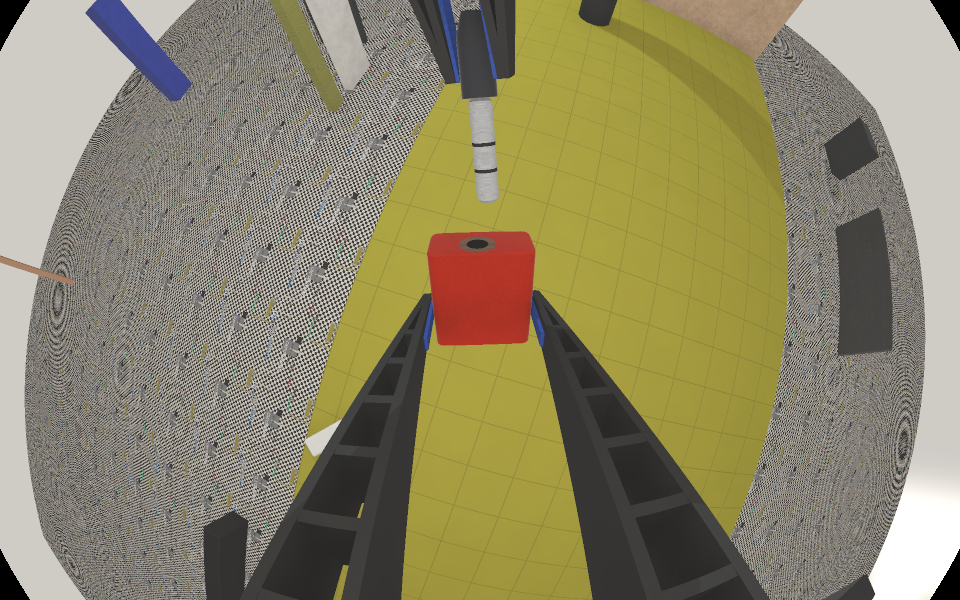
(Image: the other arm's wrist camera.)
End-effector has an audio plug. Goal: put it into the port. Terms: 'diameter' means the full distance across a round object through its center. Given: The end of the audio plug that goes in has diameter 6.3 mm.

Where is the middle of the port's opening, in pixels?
(477, 244)

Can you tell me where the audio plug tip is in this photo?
(488, 200)

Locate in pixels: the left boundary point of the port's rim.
(466, 244)

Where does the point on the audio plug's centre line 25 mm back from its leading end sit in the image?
(481, 115)

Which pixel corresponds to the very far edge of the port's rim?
(477, 239)

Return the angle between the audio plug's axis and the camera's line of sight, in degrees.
73

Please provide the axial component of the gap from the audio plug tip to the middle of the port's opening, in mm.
15.3

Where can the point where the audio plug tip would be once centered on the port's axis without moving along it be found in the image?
(476, 198)

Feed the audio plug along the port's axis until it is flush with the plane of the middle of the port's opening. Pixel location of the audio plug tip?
(488, 247)

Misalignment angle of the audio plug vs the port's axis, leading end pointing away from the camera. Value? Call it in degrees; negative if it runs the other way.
-1

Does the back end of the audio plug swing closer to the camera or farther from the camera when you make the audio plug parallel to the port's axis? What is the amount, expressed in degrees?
1° closer

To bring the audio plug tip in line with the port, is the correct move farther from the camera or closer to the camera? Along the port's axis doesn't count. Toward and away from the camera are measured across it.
farther

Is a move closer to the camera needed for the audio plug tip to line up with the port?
no

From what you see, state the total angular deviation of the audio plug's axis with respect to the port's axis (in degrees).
4
